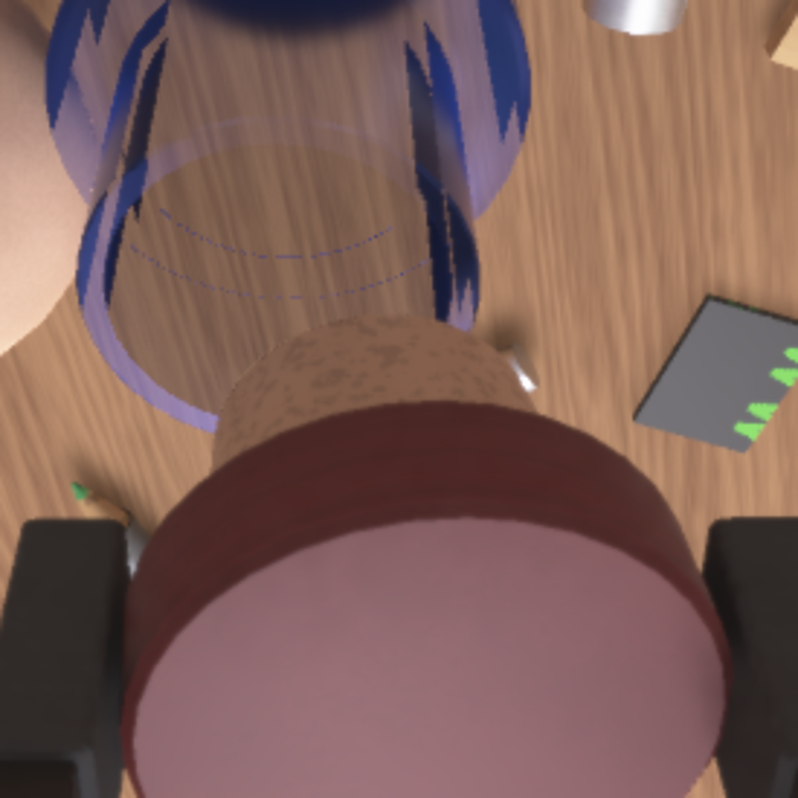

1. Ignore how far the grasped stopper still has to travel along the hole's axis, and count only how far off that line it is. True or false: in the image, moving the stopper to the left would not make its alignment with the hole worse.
True
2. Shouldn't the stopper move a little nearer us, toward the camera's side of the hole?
Yes
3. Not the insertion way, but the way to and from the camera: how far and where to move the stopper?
8.8 mm closer to the camera
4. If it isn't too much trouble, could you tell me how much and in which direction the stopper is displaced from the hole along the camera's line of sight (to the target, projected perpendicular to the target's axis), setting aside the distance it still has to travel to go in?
8.8 mm away from the camera
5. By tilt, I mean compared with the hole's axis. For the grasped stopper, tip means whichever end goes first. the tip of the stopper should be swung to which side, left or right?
right
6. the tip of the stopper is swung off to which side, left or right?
left
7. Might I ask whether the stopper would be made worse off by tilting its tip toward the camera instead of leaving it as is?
No
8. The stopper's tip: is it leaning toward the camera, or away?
away
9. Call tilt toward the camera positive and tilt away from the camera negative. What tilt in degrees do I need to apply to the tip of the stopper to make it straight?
+2°
